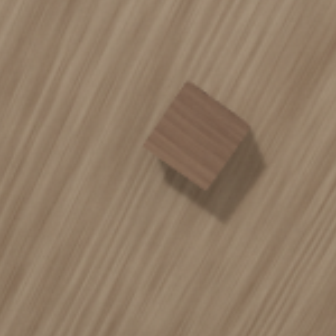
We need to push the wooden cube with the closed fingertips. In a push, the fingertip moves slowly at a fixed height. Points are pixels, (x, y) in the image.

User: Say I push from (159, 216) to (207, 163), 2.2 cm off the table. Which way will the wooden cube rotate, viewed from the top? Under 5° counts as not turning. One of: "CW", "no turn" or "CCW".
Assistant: CCW
